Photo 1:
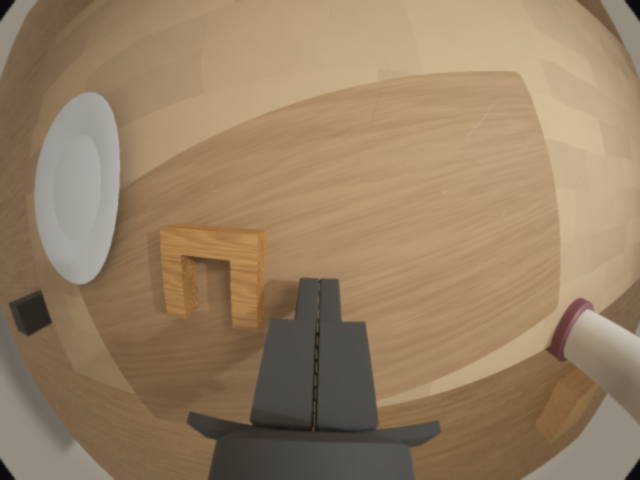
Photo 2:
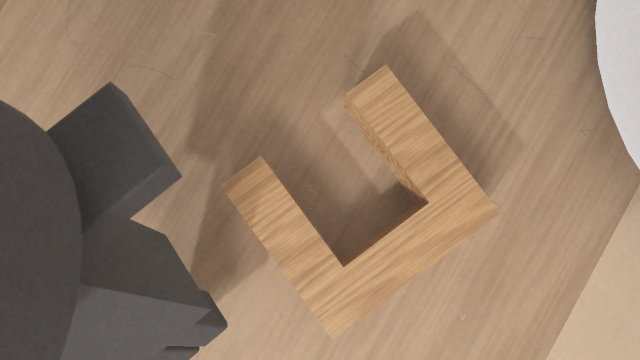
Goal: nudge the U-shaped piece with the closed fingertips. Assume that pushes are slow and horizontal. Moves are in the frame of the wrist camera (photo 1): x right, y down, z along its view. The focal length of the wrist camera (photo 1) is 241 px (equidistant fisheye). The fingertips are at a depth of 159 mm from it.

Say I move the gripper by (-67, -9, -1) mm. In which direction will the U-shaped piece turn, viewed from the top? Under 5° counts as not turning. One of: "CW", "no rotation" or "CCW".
no rotation
